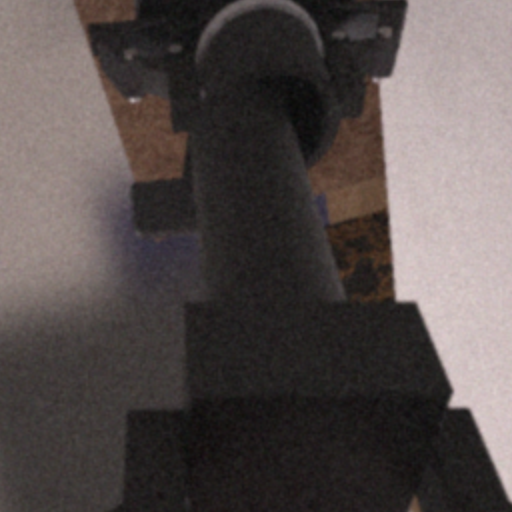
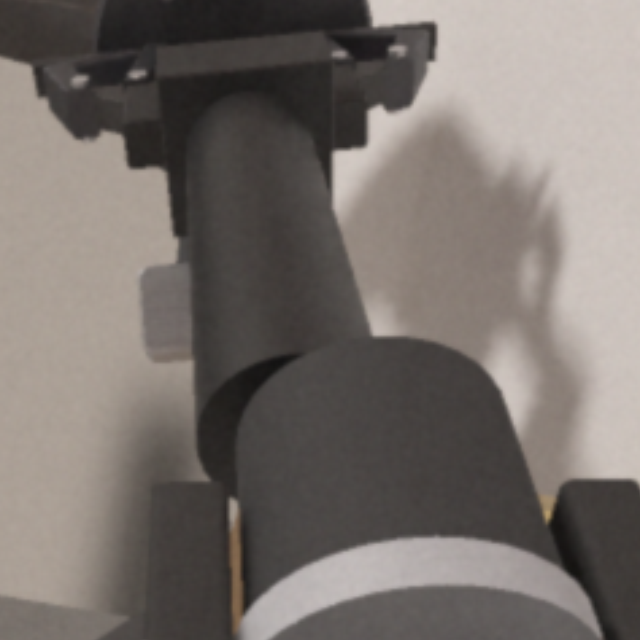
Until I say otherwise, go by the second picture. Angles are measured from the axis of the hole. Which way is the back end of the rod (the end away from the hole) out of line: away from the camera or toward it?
Away from the camera
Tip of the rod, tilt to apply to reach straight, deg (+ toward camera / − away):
-5.1°
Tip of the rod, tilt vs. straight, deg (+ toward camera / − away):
5.1°
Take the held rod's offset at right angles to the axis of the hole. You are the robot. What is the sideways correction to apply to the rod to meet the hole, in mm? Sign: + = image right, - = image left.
+10.3 mm
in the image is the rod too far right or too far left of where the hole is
too far left
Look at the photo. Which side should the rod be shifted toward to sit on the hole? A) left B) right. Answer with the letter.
B
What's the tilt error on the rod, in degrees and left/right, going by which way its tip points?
2.5° right
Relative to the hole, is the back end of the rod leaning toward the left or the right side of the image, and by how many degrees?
Toward the left side, 2.5 degrees
